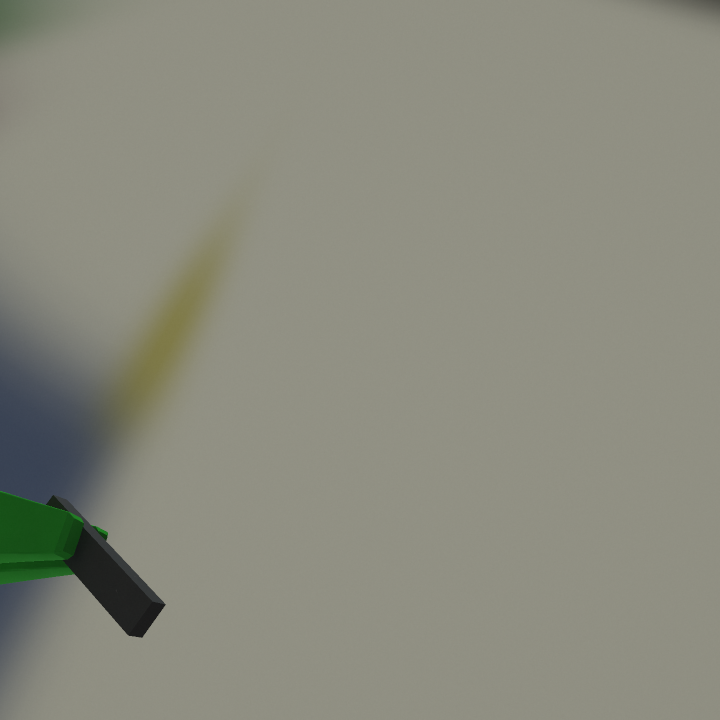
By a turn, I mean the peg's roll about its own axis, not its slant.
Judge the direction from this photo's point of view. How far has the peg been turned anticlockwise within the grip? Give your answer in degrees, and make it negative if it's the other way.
7
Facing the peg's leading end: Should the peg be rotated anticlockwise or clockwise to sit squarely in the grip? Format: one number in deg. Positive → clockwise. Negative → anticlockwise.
7
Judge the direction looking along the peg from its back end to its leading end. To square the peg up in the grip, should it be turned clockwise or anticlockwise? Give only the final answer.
Anticlockwise
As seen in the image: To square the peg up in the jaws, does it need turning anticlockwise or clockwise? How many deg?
Clockwise, 7°
